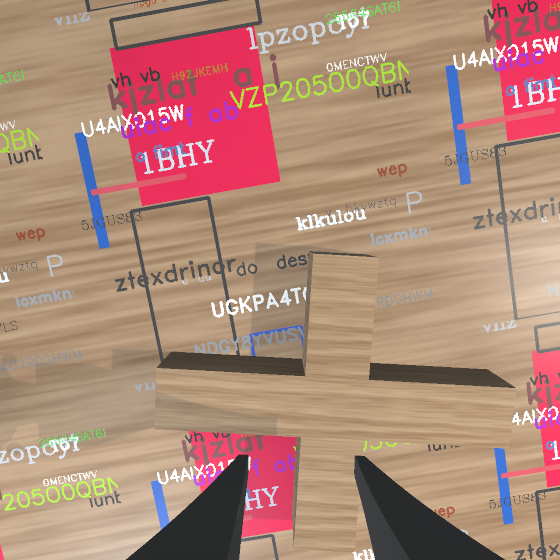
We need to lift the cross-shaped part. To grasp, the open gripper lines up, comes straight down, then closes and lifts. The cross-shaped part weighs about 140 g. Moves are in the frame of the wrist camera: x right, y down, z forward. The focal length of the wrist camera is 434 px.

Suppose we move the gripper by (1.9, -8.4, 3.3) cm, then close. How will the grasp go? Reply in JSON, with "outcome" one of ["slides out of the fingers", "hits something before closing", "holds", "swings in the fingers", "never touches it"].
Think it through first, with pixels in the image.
Open fingertips: (293, 255) and (382, 257)
Their height above the table: 2.0 cm
Way in: clear.
The fingers overlap it by 0.8 cm from their tips.
Width at the pads: 2.9 cm
Once gripped, the pads press on it head-on.
Weight: about 140 g
Center of mass: (331, 397), 7.1 cm horizontally from the middle of where it's gripped
The pads can hold that.
Answer: {"outcome": "holds"}
